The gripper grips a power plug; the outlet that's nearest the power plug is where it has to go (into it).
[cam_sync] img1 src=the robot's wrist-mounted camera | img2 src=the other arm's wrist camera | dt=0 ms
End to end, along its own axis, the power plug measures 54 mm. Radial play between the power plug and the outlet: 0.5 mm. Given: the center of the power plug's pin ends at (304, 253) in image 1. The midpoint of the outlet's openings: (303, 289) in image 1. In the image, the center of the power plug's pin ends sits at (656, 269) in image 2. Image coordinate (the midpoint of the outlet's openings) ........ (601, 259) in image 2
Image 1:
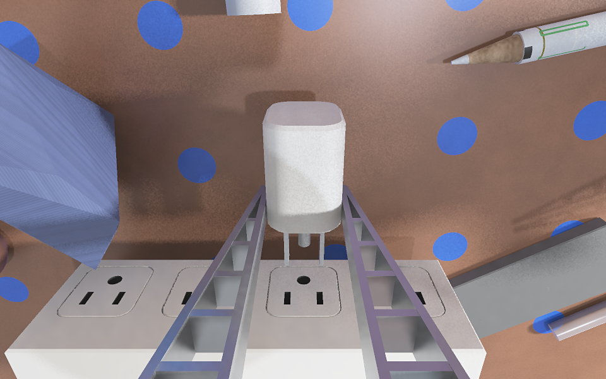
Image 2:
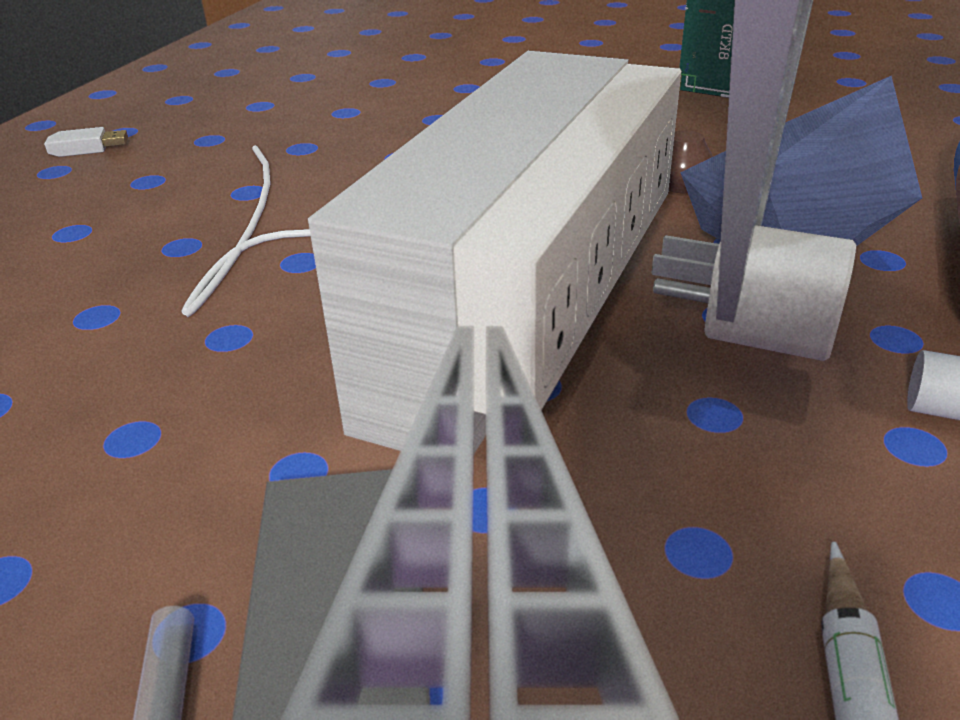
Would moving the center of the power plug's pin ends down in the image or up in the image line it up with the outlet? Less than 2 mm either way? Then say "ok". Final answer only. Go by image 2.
ok
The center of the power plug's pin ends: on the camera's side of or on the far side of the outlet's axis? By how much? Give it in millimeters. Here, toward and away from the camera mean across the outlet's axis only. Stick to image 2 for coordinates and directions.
0.2 mm to the camera's side
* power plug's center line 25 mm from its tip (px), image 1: (304, 194)
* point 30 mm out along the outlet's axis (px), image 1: (303, 225)
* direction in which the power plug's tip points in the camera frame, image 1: [0.00, 0.89, 0.45]
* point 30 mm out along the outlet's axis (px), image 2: (696, 275)
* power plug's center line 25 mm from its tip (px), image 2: (738, 283)
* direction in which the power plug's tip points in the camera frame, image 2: [-0.92, -0.21, 0.34]
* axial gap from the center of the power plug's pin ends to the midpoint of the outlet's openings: 17.6 mm
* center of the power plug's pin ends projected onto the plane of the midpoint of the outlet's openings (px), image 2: (601, 259)
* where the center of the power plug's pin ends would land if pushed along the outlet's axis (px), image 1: (304, 289)
